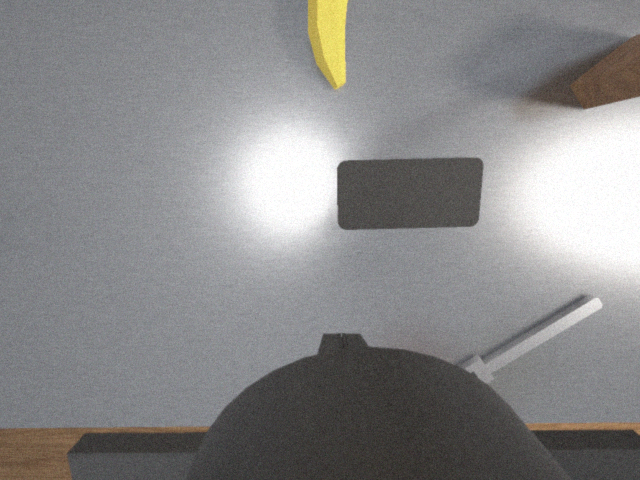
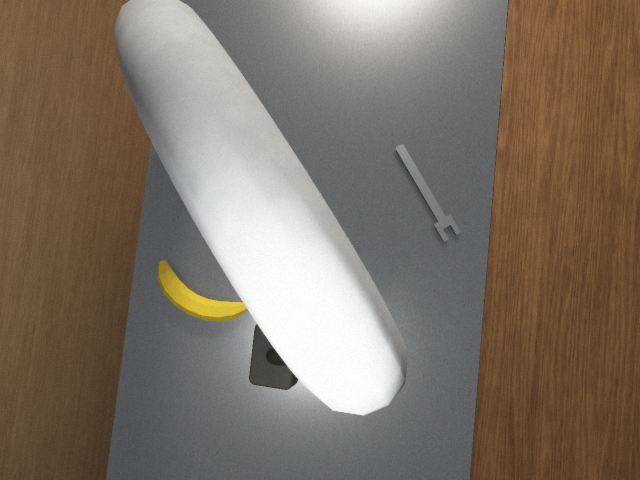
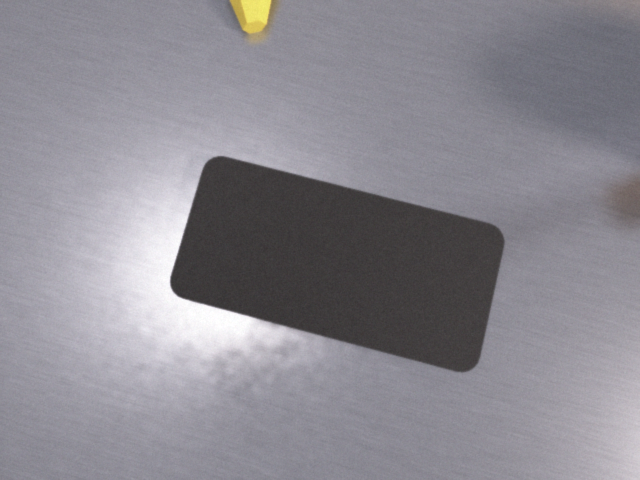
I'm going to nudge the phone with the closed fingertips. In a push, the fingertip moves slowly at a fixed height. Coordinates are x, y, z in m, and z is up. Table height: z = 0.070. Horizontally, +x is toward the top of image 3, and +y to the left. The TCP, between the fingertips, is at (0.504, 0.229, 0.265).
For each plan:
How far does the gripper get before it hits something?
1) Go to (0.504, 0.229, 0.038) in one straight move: About 0.195 m
